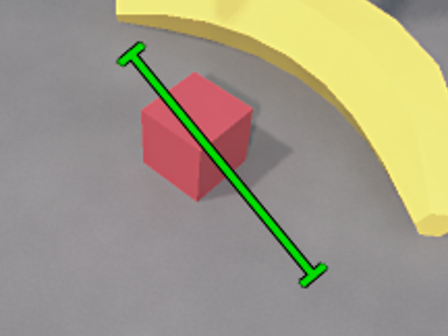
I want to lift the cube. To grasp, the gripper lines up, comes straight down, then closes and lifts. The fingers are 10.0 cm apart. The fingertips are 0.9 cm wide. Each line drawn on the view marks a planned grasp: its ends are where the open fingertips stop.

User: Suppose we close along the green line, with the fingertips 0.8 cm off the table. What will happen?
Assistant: It's held firmly, and lifts cleanly.
